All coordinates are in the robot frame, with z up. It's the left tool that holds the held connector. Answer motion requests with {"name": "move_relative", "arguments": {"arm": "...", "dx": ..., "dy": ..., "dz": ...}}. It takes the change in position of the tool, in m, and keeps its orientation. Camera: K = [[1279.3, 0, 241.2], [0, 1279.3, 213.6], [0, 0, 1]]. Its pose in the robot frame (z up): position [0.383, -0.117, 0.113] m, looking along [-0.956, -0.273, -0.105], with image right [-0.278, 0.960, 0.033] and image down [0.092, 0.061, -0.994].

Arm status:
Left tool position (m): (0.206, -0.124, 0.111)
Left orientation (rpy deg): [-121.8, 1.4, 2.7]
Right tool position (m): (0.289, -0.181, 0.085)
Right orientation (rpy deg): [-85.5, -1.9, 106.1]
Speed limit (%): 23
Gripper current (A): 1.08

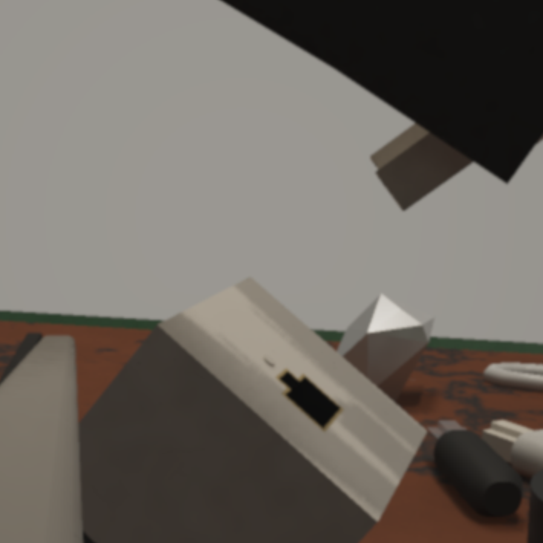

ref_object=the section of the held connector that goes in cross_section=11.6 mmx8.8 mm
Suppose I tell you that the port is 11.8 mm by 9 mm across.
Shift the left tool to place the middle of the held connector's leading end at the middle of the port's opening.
{"name": "move_relative", "arguments": {"arm": "left", "dx": 0.007, "dy": -0.009, "dz": -0.030}}
